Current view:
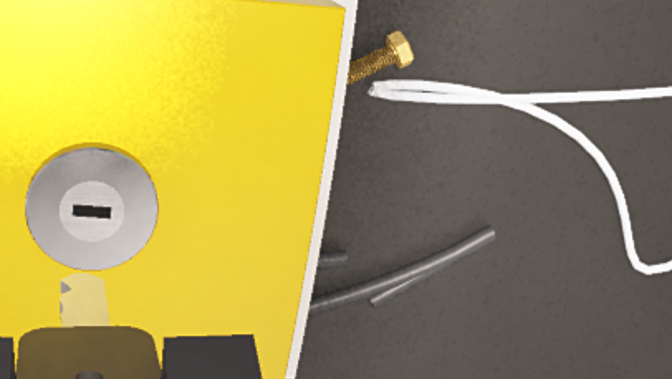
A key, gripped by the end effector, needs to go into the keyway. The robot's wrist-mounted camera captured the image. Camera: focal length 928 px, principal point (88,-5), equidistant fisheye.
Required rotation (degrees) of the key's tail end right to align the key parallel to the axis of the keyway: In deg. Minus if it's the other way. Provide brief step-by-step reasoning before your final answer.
Tip at (80,279)
30 mm back along its center line: (86,356)
If it were straight, that would be at (81,362)
The difference has a component of 5.2 px right
At about 6.54 px/mm, that's 5.2 / 6.54 = 0.8 mm
Its tail end leans asin(0.8 / 30) = 2° that way, so its tip points left
Final answer: -2
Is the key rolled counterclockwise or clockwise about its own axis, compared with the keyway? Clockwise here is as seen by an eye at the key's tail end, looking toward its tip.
counterclockwise
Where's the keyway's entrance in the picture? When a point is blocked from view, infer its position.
(91,211)
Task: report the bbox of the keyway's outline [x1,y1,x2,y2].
[72, 204, 111, 218]
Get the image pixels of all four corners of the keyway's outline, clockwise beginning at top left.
(73,204), (111,207), (110,218), (72,216)
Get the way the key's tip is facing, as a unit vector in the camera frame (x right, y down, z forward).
[-0.04, -0.11, 0.99]
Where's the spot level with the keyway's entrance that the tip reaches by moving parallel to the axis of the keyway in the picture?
(80,216)
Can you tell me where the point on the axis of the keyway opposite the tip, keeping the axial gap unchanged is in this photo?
(94,274)
